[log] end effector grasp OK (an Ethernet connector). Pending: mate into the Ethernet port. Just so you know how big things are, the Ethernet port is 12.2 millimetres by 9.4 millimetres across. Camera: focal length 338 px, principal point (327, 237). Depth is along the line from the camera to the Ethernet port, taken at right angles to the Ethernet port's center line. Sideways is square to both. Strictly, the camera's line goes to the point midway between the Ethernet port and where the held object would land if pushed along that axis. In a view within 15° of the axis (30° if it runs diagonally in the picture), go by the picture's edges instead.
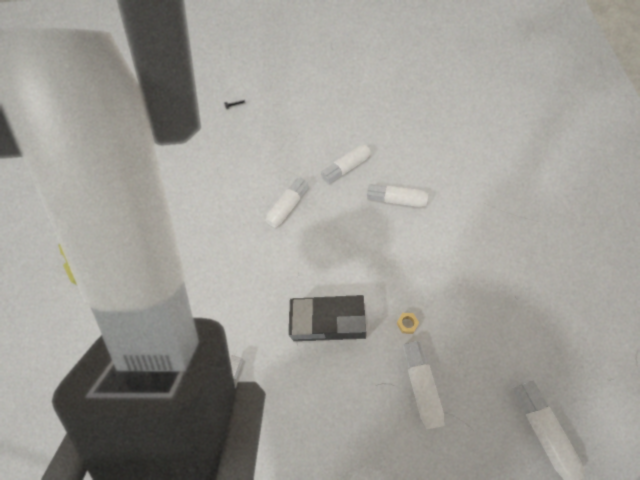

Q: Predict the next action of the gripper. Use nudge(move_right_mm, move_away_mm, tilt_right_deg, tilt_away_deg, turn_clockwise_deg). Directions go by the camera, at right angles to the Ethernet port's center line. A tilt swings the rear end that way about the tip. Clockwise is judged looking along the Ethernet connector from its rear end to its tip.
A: nudge(-3.4, -2.4, 1, 1, 0)
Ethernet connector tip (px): (160, 356)
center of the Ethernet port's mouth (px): (142, 375)
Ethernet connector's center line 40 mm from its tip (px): (84, 122)
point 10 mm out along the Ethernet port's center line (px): (126, 329)
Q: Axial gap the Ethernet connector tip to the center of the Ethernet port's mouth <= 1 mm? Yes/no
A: yes
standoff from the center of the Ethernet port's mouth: 0.2 mm
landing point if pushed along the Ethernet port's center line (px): (160, 357)
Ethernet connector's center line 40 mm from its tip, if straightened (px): (88, 121)
